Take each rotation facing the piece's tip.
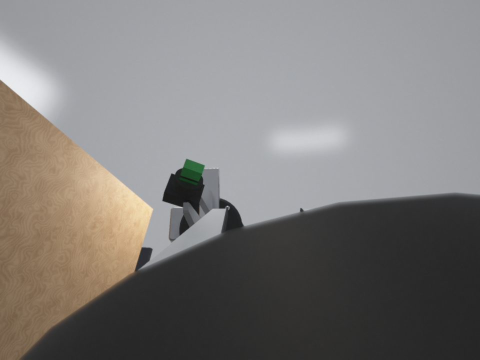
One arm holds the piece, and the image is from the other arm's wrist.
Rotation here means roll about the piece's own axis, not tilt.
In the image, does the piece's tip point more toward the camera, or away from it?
toward
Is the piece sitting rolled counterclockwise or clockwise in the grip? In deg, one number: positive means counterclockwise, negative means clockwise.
-15
